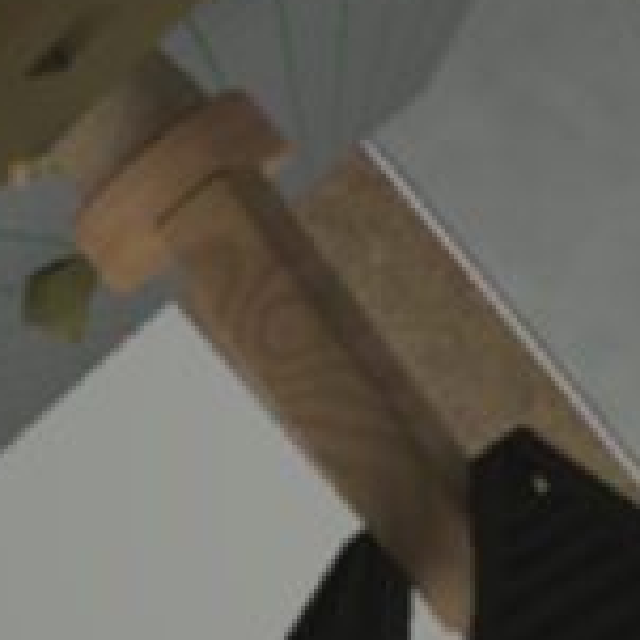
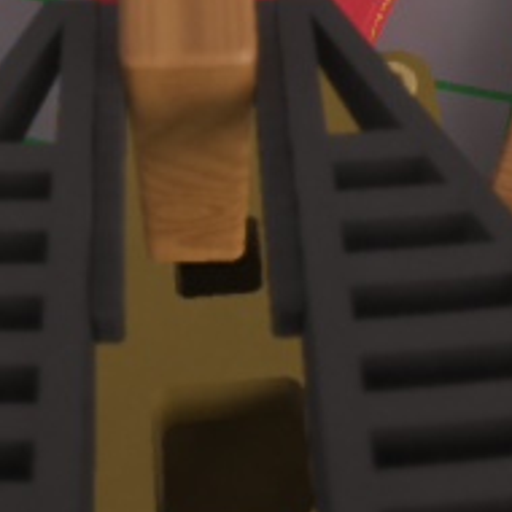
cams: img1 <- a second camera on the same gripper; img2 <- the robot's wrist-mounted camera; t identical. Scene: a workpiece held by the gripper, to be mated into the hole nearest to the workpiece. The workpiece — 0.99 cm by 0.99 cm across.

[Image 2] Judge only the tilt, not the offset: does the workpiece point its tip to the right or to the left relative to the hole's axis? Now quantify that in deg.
Left, 2°

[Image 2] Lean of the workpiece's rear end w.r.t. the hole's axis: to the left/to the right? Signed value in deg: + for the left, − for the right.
-2

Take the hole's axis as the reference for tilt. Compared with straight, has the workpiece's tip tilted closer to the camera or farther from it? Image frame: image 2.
Farther from the camera.

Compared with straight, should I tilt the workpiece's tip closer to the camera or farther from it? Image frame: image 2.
Closer to the camera.

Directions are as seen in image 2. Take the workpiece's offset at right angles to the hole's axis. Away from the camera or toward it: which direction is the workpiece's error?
Toward the camera.

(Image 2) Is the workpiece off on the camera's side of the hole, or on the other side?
the camera's side
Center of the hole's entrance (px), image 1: [77, 40]
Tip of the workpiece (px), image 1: [202, 191]
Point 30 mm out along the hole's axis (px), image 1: [262, 262]
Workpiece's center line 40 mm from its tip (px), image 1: [442, 523]
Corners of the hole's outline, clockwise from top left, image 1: [89, 8], [131, 5], [67, 70], [22, 78]
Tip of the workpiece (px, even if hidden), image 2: [194, 218]
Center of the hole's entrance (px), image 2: [216, 254]
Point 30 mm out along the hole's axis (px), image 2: [201, 144]
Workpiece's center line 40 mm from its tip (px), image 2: [188, 54]
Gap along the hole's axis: 21 mm
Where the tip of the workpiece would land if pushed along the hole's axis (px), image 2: [205, 287]
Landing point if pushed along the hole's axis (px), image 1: [69, 32]

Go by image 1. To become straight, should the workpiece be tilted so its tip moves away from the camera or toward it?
It should be tilted so its tip moves toward the camera.

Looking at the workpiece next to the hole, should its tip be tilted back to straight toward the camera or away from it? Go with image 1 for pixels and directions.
Its tip should be tilted back toward the camera.

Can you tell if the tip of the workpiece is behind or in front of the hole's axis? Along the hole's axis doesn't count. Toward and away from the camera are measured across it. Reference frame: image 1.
In front
